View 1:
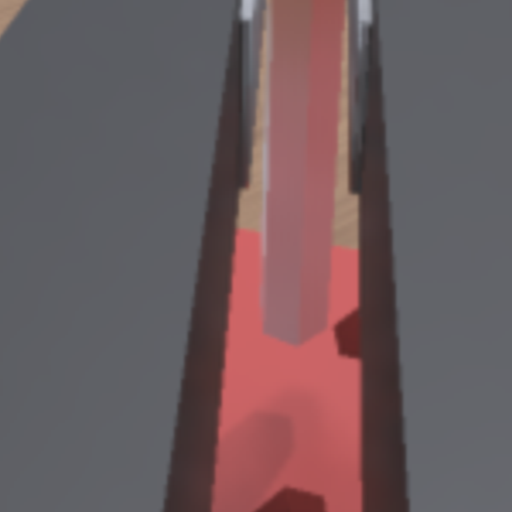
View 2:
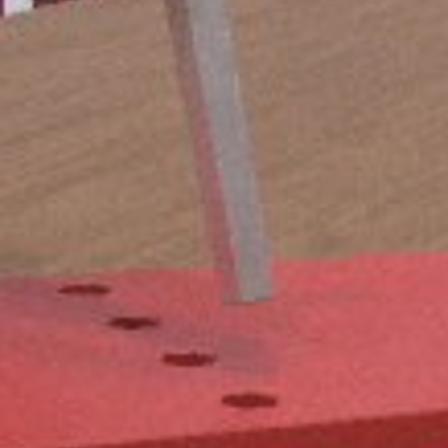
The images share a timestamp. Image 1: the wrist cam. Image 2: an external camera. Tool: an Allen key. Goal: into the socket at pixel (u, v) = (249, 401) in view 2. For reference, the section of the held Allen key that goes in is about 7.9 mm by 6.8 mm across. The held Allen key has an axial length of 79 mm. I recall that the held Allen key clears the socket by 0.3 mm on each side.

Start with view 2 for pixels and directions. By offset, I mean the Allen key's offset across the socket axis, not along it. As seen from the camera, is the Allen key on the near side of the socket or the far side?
far
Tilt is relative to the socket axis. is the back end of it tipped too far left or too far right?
left
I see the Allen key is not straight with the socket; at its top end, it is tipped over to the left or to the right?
It is tipped to the left.
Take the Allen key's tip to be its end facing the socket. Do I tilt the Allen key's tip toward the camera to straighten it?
Yes.
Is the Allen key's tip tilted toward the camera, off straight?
No.
